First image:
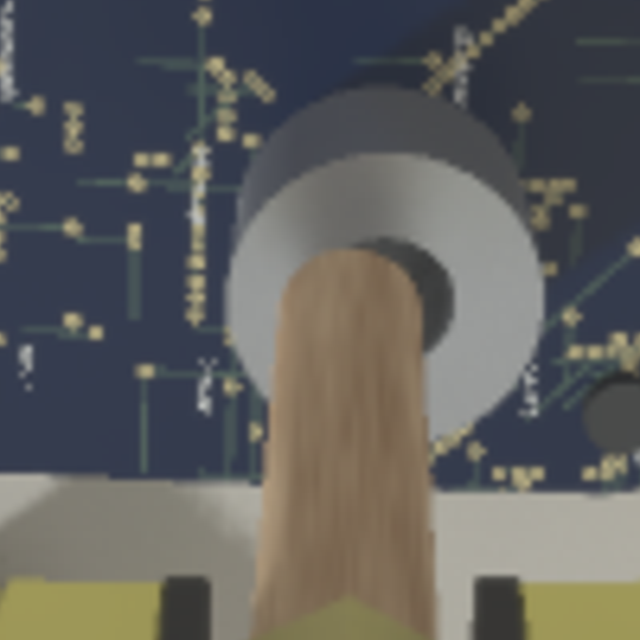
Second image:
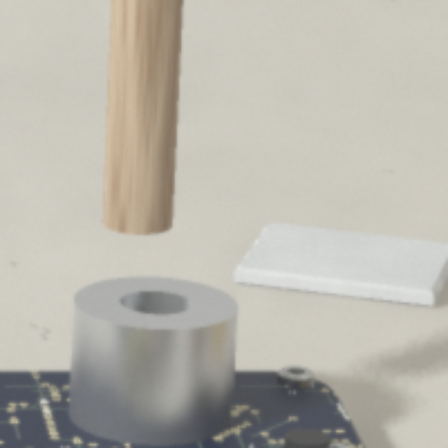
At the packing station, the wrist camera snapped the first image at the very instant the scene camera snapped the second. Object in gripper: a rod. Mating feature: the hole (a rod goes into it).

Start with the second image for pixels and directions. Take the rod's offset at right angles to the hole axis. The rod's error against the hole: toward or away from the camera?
Away
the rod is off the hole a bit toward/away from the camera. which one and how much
away, 2.5 mm
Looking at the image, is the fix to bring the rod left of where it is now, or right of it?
The fix is to bring it right.
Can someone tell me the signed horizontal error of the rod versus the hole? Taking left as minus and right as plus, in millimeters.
-3.0 mm
